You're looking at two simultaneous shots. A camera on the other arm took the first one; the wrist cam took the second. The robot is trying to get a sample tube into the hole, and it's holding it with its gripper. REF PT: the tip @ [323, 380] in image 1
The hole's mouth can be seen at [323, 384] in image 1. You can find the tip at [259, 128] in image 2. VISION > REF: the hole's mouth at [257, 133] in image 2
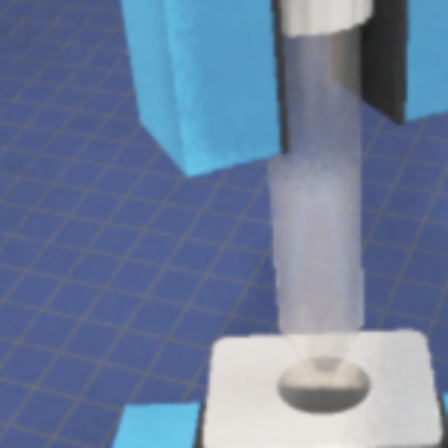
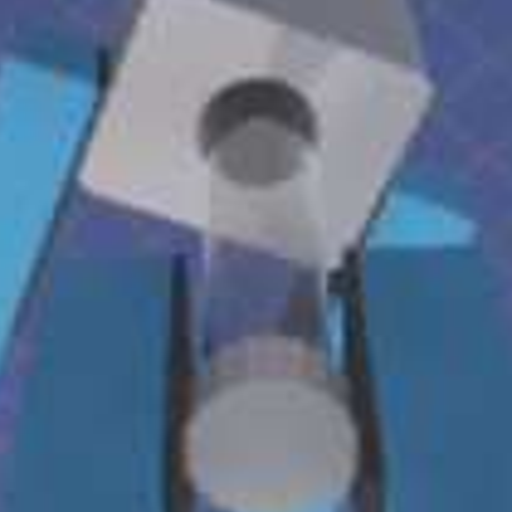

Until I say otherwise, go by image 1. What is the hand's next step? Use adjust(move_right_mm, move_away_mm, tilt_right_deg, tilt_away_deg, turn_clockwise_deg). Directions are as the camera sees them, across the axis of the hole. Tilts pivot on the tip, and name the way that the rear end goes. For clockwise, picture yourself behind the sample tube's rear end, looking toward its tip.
adjust(0.1, -0.9, 0, 0, 0)
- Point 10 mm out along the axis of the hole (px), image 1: [322, 337]
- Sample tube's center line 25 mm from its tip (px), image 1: [318, 256]
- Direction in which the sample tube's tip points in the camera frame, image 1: [0.08, 0.77, 0.63]
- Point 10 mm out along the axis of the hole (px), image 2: [259, 168]
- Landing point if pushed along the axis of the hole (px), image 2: [259, 128]
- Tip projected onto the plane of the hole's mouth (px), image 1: [323, 381]
